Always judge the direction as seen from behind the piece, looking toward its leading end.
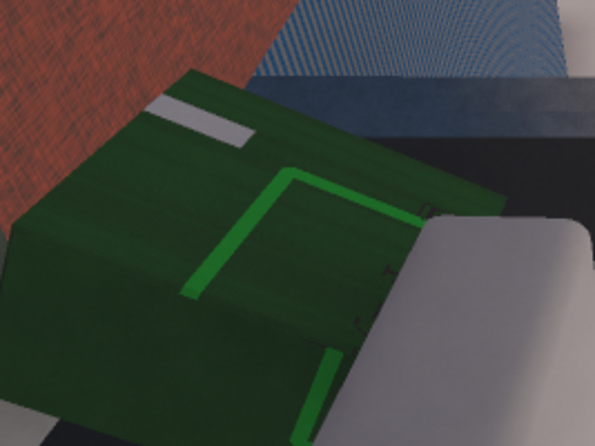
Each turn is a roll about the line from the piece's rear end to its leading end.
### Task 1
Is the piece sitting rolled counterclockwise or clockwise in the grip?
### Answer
Clockwise
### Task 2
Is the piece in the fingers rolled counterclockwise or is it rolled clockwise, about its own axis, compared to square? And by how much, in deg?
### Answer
26° clockwise
